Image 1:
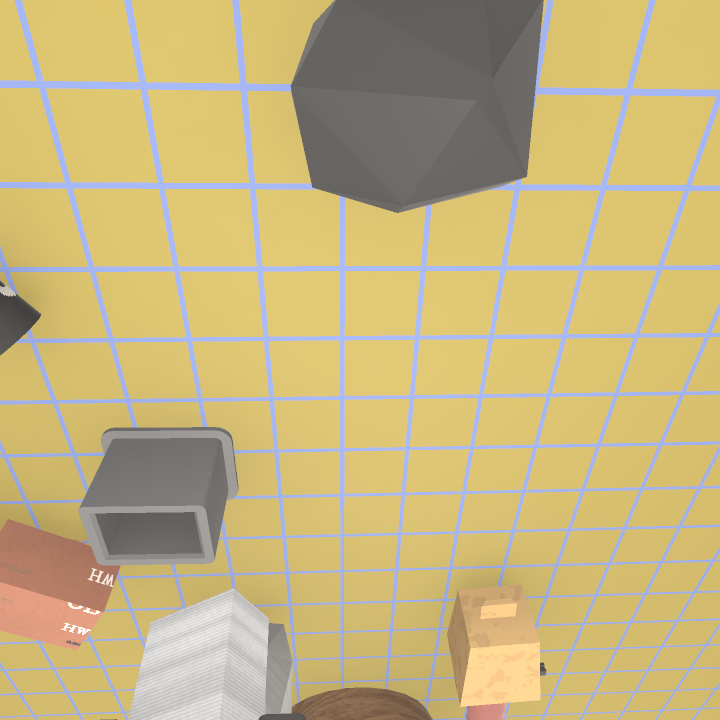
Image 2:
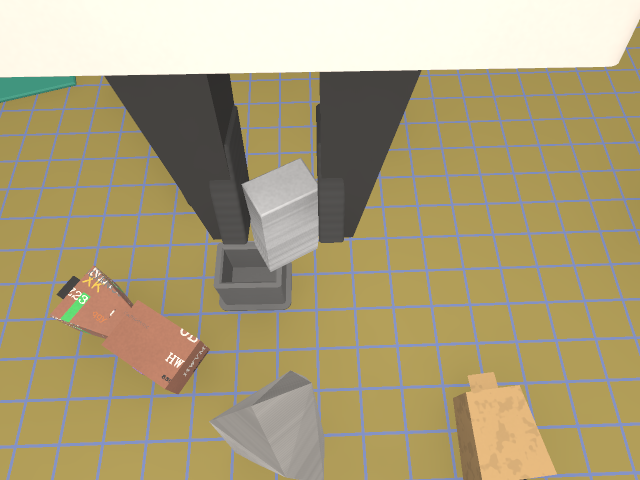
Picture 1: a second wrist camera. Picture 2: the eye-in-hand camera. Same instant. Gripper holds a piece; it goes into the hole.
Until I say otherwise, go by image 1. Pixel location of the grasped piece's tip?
(211, 617)
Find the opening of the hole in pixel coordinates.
(149, 536)
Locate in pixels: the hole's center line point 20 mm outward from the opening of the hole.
(114, 644)
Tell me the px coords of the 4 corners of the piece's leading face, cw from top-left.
(155, 619), (233, 588), (265, 615), (190, 644)
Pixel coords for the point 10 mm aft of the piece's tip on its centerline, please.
(202, 681)
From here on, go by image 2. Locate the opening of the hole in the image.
(248, 264)
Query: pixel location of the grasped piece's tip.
(286, 247)
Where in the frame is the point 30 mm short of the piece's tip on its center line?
(282, 194)
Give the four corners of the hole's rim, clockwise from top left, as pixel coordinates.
(223, 248), (275, 247), (274, 280), (221, 281)
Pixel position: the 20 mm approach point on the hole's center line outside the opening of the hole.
(238, 238)
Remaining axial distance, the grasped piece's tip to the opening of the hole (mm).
15 mm
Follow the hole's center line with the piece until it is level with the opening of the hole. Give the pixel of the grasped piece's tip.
(290, 266)
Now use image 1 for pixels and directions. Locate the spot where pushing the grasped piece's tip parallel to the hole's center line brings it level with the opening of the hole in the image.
(225, 539)
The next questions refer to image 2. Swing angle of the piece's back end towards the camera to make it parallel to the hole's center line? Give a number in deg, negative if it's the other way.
-1
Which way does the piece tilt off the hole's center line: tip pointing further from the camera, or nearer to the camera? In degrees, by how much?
Further, 1°
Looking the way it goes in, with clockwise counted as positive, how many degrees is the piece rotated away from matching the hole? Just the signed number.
-29
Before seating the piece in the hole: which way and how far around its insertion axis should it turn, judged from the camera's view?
clockwise 29°
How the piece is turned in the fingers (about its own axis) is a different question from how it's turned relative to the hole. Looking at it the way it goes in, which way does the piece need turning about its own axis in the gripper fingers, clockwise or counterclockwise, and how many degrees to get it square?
29° clockwise
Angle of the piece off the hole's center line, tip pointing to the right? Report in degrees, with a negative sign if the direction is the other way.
-2
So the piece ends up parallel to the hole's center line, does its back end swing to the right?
No
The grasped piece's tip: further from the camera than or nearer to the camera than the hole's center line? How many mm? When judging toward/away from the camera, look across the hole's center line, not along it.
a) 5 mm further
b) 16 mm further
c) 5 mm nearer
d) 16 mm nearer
c
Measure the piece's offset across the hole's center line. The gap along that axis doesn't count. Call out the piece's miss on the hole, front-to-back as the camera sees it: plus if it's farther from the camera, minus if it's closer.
-5 mm
